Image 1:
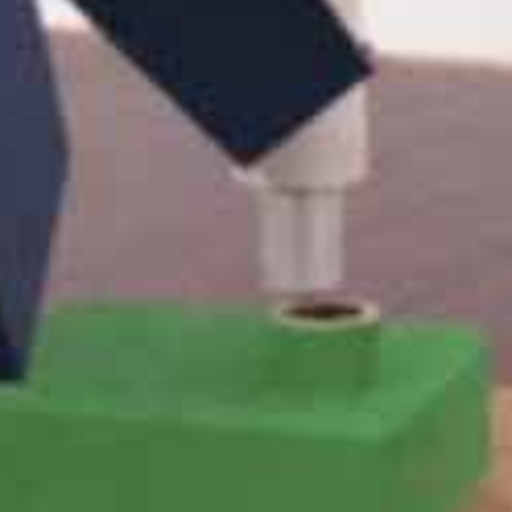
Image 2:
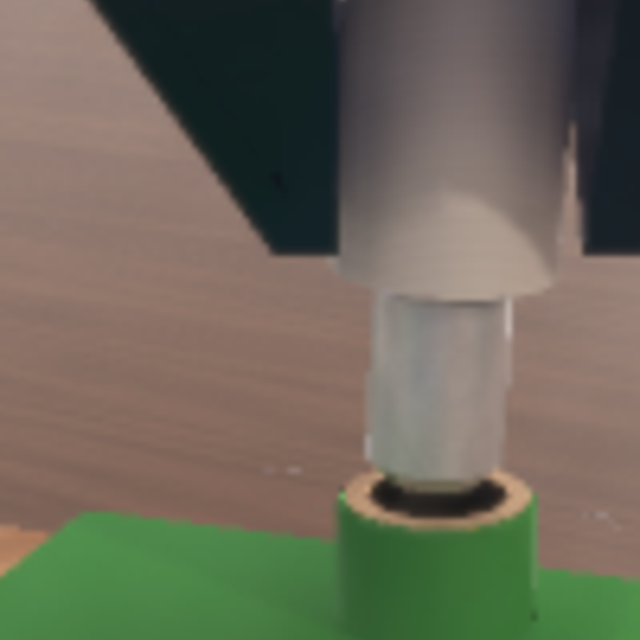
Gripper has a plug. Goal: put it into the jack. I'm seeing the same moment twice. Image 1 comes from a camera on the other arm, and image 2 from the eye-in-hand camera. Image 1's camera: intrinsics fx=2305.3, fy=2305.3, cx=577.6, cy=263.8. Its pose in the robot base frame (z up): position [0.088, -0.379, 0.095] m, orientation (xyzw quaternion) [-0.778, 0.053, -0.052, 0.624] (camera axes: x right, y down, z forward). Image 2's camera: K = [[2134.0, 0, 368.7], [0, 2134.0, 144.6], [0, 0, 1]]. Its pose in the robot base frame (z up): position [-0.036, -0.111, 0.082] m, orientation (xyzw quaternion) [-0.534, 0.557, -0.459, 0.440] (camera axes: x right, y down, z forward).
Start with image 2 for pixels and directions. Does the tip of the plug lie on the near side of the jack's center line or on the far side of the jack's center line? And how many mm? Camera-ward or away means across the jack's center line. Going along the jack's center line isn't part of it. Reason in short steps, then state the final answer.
Image 2: lower end at (432, 475), jack at (437, 494)
Image 1: lower end at (303, 293), jack at (324, 312)
Let g be the gap along the axis, d the offset away from image 2's camera, and s the offset to the right in image 2
s ≈ -0.3 mm
In image 2 it looks 1.2 mm out along the axis: 0.94 g + 0.35 d = 1.2
In image 1 it looks -2.3 mm across the axis (right is positive): 1.0 d - 0.04 s = -2.3
Solving: g = 2.1 mm, d = -2.3 mm
So: Near side, 2.3 mm
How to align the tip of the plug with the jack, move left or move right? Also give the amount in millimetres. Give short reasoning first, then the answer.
Lower end at (432, 475), jack at (437, 494)
Gap along the axis ≈ 2.2 mm
Pushed straight in, it lands at (432, 507)
Its miss has a component of 4.4 px left
Scale that way ≈ 15.19 px/mm
Offset = 4.4 / 15.19 = 0.3 mm
So: Right, 0.3 mm
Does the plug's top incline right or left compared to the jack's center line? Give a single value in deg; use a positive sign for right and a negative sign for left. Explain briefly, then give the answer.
Lower end at (432, 475)
20 mm back along its center line: (449, 176)
If it were straight, that would be at (434, 175)
The difference has a component of 14.9 px right
At about 15.82 px/mm, that's 14.9 / 15.82 = 0.9 mm
Its top leans asin(0.9 / 20) = 3° that way, so its lower end points left
So: +3
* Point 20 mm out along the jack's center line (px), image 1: (322, 139)
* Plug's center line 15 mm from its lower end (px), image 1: (300, 165)
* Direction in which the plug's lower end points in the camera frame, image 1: [-0.01, 0.96, 0.26]
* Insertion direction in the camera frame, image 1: [-0.02, 0.98, 0.22]
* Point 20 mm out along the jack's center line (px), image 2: (439, 200)
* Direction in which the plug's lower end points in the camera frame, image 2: [-0.05, 0.98, 0.21]
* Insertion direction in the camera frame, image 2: [0.00, 0.98, 0.19]
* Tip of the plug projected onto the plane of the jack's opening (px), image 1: (303, 311)
